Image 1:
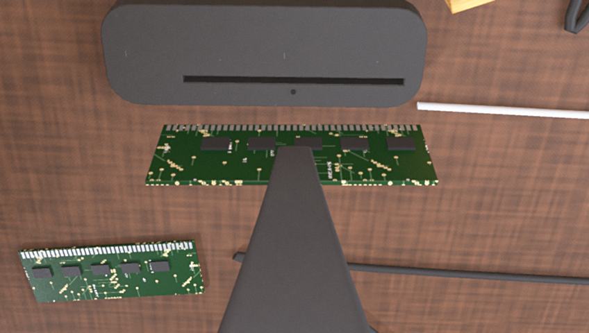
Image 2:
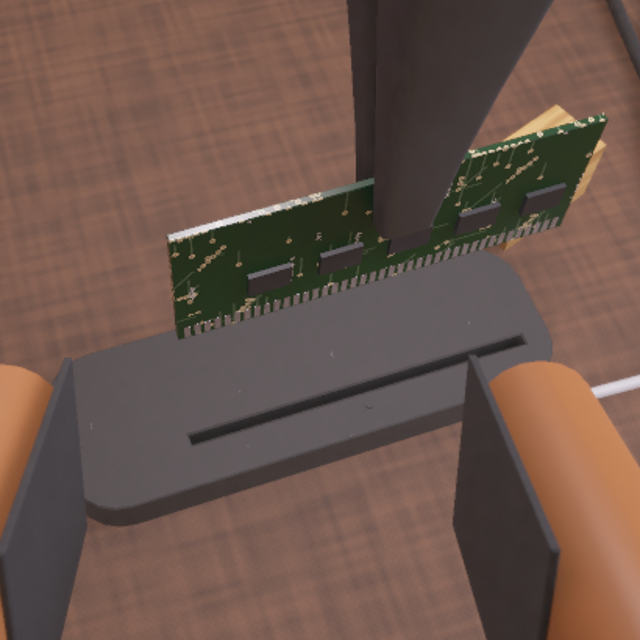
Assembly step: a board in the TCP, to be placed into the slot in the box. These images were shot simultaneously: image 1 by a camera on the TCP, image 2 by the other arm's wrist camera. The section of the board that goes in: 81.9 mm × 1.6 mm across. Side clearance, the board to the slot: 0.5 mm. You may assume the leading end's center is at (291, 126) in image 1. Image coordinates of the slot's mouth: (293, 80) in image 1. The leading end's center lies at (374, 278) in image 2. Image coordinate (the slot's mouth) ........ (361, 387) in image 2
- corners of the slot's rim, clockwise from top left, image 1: (184, 76), (401, 78), (400, 85), (185, 82)
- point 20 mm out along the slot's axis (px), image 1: (293, 105)
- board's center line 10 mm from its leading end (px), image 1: (291, 142)
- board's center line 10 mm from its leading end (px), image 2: (380, 249)
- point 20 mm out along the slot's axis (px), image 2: (371, 344)
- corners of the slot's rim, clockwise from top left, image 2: (192, 433), (517, 334), (522, 344), (195, 444)
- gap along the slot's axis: 41.0 mm
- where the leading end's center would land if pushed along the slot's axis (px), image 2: (354, 375)
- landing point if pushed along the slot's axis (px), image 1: (292, 72)
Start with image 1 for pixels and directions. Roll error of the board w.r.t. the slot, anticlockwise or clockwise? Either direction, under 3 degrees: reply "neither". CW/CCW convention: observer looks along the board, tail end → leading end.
neither
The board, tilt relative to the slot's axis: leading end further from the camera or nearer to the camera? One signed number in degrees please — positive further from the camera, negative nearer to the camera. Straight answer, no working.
0.0
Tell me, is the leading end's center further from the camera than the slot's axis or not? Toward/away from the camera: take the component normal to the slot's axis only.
no
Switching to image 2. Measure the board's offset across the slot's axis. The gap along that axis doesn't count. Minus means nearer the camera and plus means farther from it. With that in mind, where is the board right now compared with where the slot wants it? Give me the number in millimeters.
+2.8 mm
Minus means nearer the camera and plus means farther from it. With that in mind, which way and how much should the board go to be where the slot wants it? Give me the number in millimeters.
-2.8 mm
